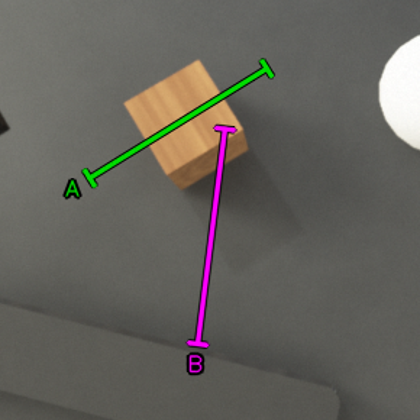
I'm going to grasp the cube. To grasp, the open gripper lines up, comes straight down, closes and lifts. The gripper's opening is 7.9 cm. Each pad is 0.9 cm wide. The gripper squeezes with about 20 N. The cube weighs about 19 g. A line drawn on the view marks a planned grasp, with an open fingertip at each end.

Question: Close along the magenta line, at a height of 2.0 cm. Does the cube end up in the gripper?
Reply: No
